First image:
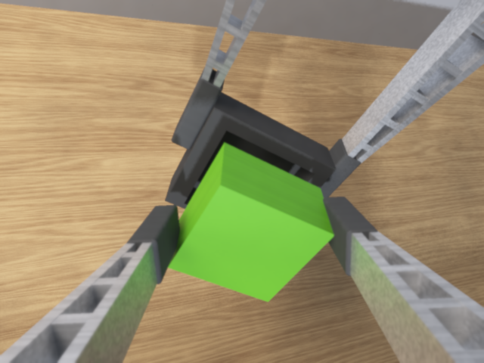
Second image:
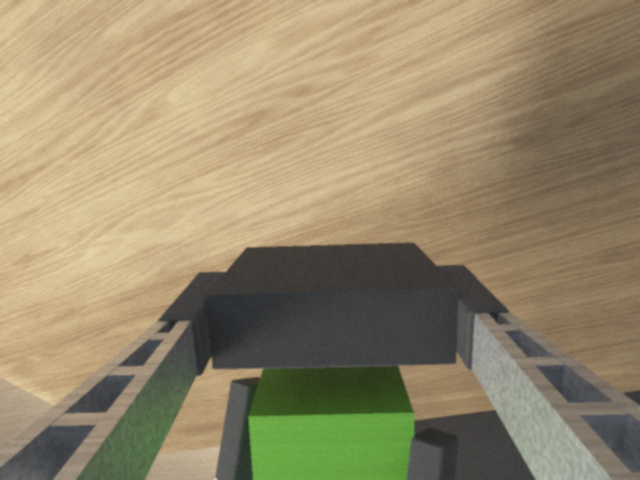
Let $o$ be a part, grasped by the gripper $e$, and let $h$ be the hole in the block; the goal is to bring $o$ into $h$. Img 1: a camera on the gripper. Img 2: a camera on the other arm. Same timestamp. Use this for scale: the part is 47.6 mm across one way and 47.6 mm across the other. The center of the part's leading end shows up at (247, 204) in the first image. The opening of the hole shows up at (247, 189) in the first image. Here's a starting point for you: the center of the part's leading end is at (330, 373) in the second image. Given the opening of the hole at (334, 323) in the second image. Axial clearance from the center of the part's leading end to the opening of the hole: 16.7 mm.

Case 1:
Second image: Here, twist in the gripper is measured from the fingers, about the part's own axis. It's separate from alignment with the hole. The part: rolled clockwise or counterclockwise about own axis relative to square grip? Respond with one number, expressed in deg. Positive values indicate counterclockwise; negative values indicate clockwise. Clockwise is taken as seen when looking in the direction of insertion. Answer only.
-32
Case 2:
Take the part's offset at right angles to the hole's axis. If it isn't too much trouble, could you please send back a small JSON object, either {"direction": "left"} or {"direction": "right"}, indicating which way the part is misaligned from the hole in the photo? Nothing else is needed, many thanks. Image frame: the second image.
{"direction": "left"}
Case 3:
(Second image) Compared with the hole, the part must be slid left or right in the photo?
Right
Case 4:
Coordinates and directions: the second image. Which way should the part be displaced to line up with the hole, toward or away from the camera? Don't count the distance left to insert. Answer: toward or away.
away
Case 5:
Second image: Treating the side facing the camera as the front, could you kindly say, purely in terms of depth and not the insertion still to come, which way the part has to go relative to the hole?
Toward the back
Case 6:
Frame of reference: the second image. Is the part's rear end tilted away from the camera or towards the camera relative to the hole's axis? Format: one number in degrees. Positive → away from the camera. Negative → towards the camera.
0
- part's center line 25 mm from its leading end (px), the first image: (247, 244)
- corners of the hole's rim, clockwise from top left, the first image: (226, 130), (314, 173), (263, 235), (184, 203)
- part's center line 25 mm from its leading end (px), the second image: (332, 439)
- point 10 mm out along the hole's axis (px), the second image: (335, 351)
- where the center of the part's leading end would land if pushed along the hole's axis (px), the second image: (329, 327)
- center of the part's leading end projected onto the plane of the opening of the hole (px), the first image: (246, 183)
